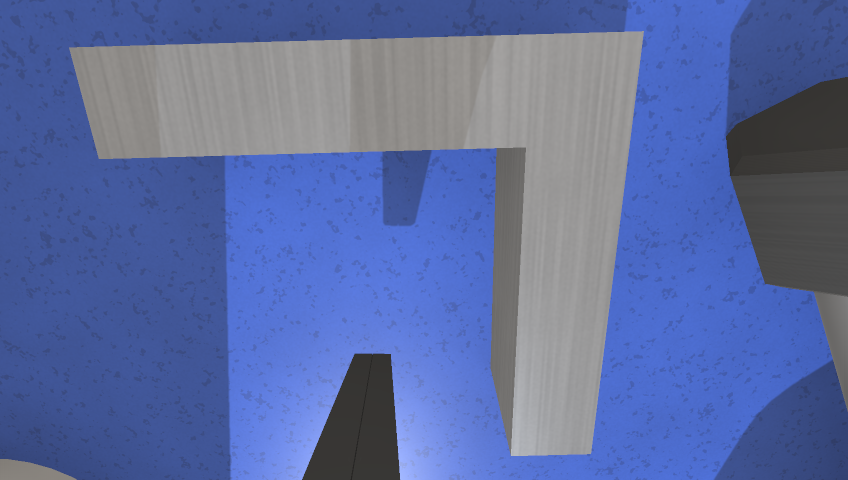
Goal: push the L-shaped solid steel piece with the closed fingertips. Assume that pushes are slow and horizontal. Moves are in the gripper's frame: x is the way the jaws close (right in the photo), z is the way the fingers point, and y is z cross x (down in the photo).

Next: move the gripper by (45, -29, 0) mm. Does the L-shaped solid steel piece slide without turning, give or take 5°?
No.
